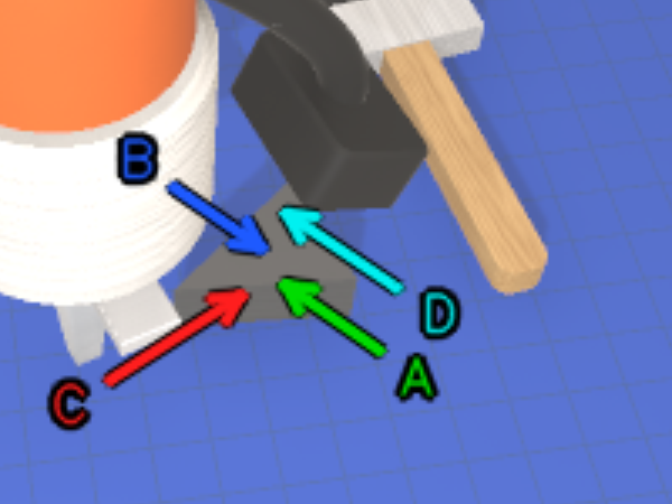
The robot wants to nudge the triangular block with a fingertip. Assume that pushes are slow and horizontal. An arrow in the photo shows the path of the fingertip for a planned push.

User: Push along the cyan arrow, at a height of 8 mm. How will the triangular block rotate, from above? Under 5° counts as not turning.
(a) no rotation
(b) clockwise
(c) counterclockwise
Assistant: c
